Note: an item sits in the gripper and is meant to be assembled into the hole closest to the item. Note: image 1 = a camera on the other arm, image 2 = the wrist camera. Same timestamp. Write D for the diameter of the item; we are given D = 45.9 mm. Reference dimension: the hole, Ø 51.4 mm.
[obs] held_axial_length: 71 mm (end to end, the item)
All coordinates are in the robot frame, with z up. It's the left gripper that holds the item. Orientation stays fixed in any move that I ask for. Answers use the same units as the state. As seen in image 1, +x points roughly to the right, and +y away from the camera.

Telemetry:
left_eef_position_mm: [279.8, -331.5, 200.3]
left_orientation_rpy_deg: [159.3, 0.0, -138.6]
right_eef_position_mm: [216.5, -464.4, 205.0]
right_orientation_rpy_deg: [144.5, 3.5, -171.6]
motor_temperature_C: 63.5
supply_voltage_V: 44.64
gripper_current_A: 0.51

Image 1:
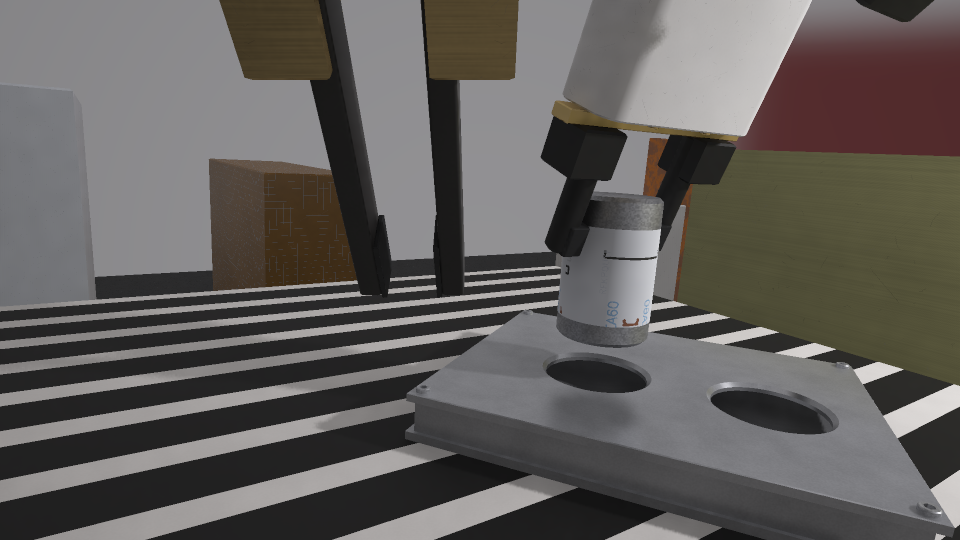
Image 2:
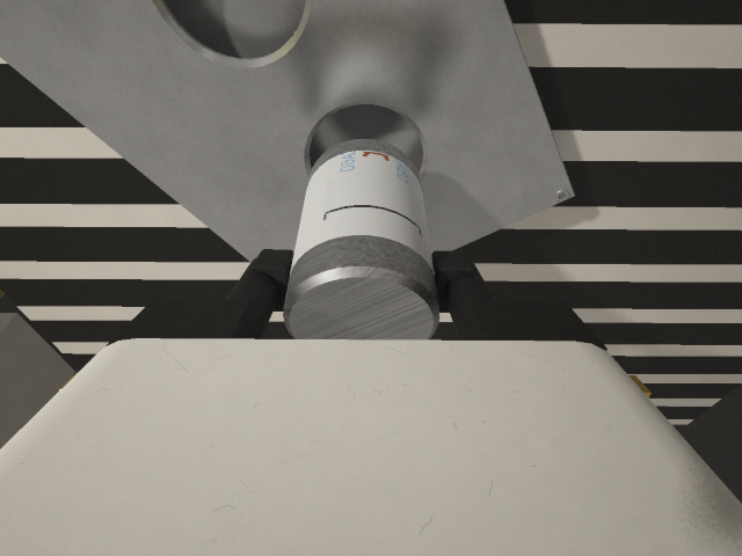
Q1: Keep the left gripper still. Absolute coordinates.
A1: [279.8, -331.5, 200.3]
